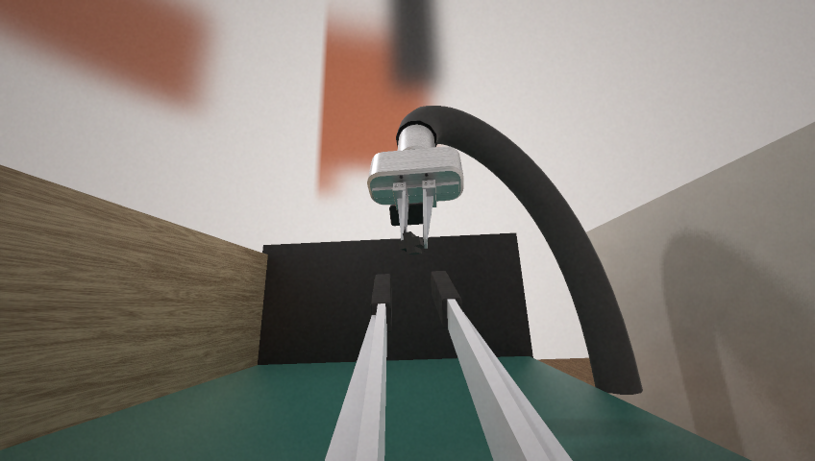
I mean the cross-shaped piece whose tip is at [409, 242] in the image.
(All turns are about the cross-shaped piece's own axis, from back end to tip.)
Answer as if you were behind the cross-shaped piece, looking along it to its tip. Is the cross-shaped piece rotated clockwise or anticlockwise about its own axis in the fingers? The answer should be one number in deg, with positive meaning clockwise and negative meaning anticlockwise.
11
